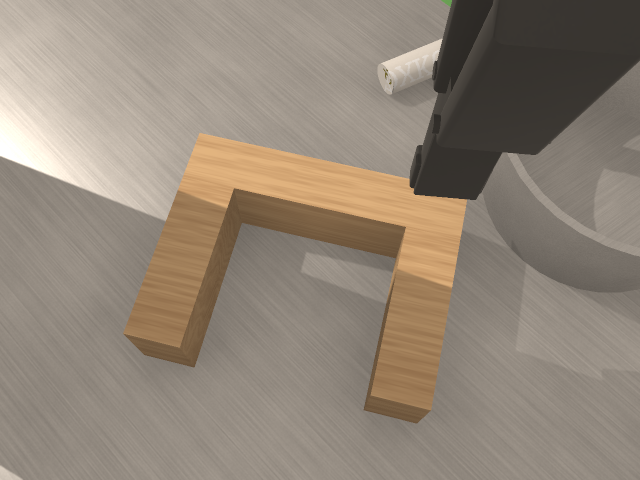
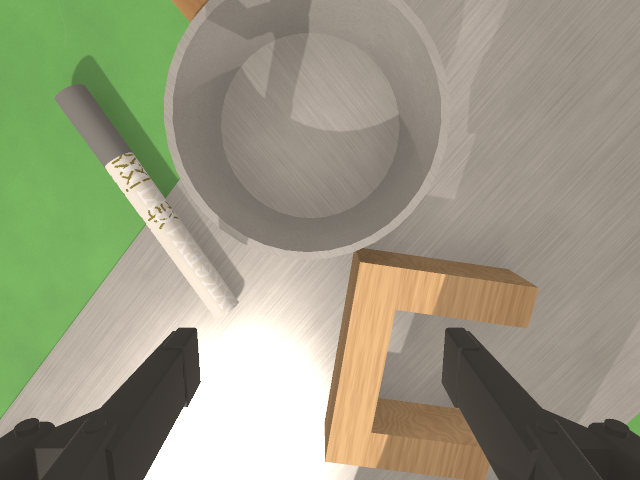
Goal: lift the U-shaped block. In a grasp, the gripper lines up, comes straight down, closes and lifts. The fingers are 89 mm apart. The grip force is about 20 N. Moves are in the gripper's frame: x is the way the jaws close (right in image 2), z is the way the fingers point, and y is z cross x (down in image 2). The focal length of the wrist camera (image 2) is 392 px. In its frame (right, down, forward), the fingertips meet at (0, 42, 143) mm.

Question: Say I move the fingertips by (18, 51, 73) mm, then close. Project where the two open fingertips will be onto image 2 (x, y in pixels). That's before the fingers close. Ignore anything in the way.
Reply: (275, 373) and (430, 373)

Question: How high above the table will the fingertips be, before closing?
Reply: 17 mm

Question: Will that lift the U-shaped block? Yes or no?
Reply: Yes
